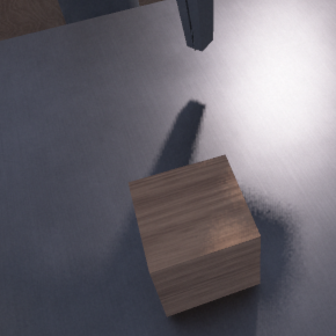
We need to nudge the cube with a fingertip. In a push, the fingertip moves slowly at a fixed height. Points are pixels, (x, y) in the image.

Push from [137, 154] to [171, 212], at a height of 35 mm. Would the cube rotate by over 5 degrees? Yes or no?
Yes

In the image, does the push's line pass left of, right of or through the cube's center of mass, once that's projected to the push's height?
Left of it

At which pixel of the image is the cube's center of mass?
[196, 234]
